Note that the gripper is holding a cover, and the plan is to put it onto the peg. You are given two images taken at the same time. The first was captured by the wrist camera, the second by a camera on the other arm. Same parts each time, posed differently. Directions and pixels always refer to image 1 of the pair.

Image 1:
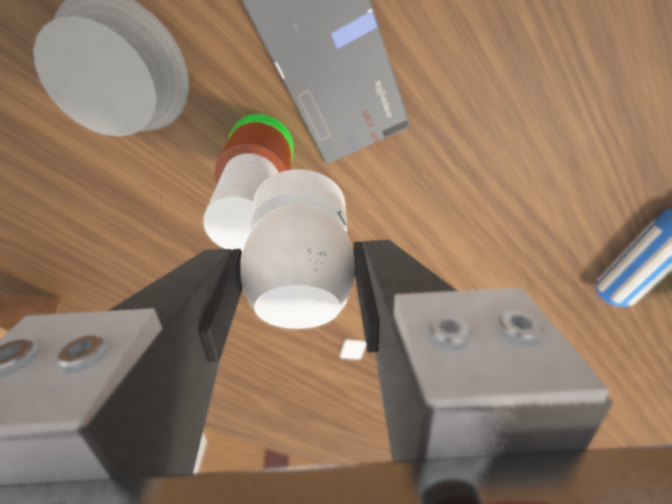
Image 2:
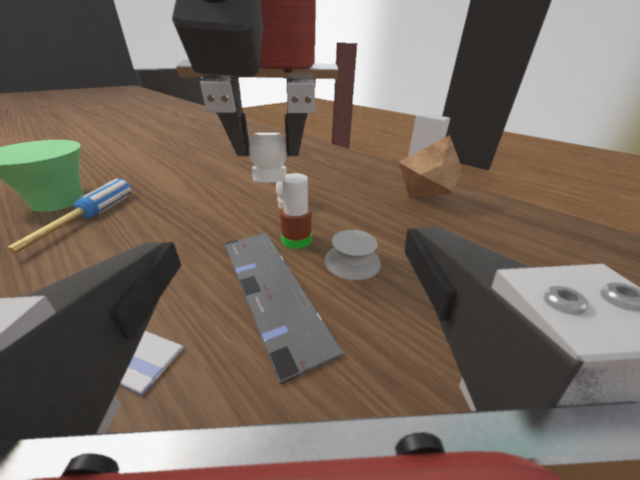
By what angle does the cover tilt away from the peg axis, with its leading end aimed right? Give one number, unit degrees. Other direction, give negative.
-3
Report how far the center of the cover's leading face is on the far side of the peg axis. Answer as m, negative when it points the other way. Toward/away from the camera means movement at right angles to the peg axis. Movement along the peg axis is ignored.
-0.0129
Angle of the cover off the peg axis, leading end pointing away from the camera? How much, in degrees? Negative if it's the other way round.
-10
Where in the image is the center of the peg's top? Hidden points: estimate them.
[238, 226]

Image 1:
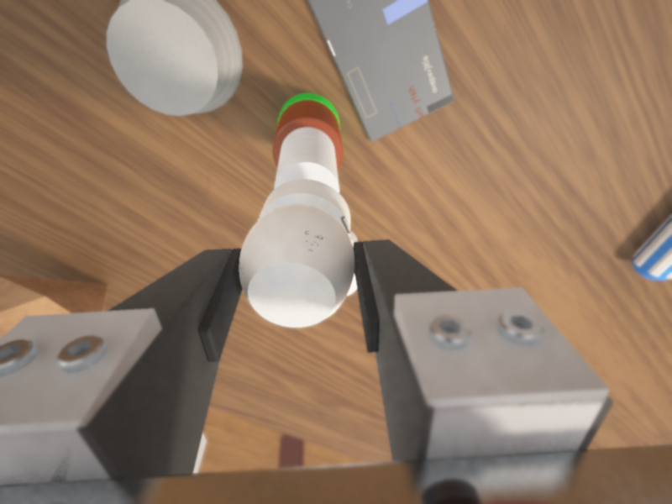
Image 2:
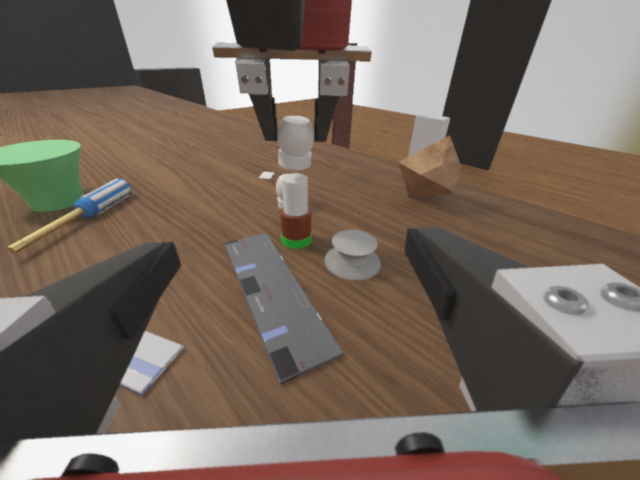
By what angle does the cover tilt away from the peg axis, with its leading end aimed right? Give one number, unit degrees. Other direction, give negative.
5
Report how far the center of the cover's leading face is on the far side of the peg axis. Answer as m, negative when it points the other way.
0.0020
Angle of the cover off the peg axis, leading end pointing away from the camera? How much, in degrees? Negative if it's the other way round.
4
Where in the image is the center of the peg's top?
[306, 192]
